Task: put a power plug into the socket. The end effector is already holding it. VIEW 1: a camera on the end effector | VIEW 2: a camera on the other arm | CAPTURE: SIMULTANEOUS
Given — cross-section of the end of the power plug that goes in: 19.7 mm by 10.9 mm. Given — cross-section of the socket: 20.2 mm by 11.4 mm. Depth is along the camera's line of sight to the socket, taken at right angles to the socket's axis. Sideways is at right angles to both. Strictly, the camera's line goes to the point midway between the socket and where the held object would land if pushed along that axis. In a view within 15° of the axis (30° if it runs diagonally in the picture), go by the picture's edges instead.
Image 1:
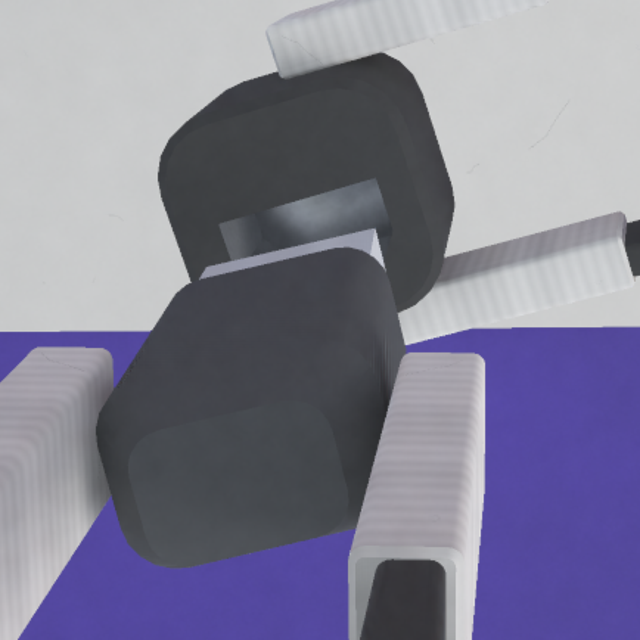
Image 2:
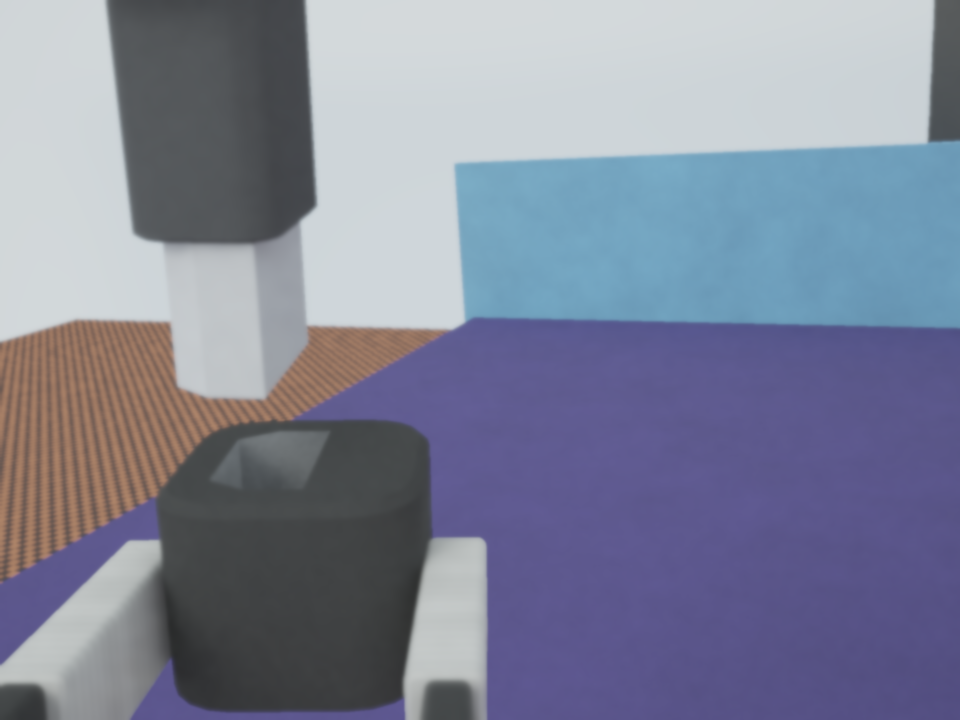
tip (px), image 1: (302, 292)
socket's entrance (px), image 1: (311, 244)
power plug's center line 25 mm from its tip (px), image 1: (280, 360)
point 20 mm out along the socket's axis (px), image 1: (283, 294)
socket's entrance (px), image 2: (271, 458)
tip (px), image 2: (243, 369)
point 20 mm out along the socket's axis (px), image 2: (259, 298)
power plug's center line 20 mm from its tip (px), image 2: (229, 202)
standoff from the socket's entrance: 11.3 mm
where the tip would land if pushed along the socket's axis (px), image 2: (250, 458)
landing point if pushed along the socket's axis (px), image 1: (317, 264)
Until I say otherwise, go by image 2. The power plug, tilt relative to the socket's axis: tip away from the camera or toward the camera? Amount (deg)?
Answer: 4° away
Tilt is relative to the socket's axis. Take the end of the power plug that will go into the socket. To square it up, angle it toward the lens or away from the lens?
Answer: Toward the lens
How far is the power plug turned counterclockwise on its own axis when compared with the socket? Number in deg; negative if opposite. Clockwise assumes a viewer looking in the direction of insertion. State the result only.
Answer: -4
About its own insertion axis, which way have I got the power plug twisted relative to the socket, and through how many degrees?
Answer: Clockwise, through 4 degrees.
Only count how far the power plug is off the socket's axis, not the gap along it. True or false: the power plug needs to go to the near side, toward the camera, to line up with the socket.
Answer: True
